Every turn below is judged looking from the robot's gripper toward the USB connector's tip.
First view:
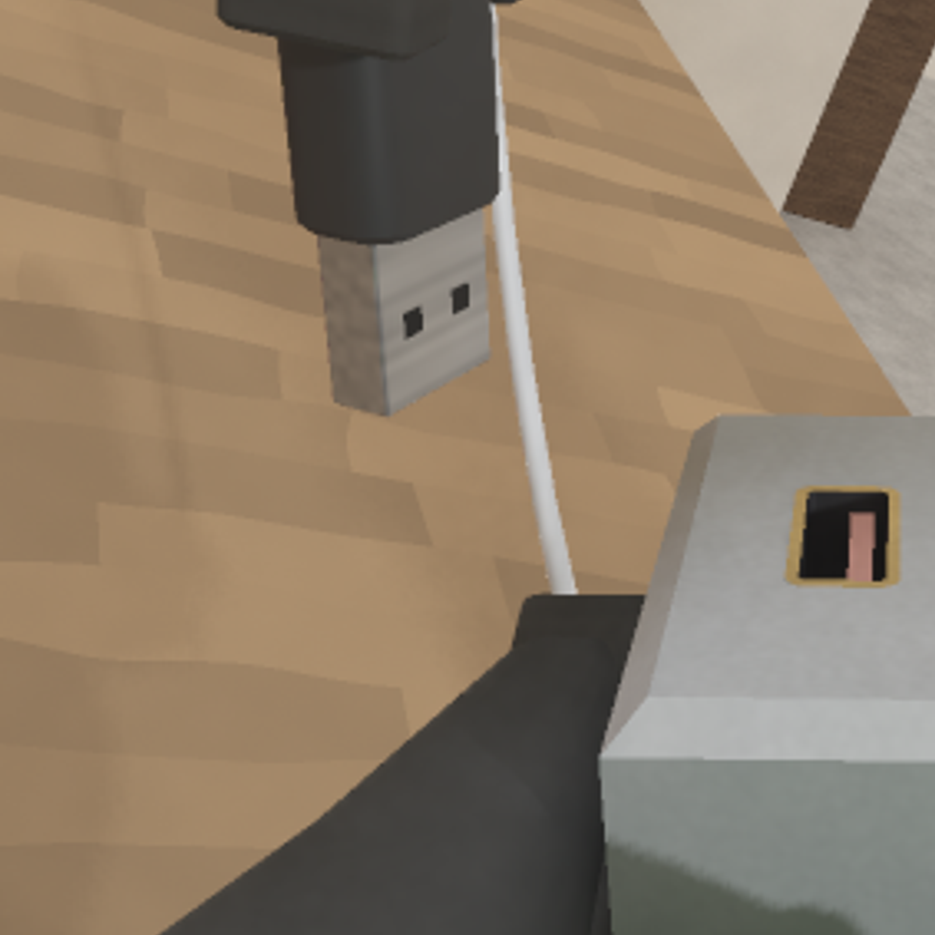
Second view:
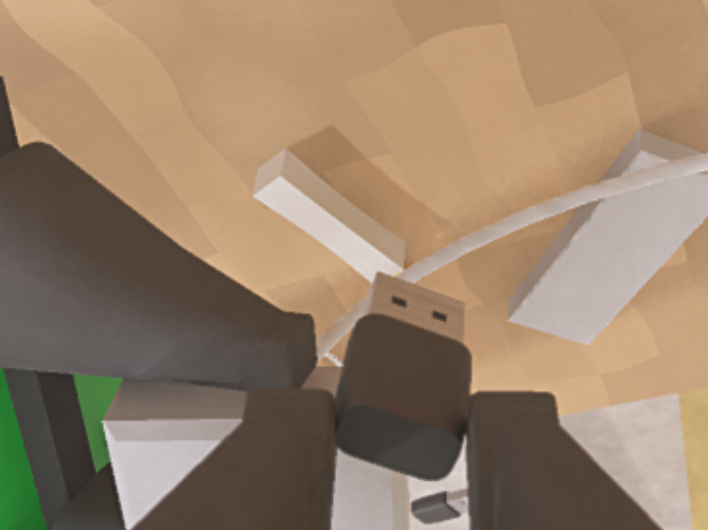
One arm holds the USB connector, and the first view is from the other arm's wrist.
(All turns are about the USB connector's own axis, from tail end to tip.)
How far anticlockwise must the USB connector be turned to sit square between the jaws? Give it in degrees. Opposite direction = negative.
20
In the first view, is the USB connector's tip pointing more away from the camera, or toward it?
Away
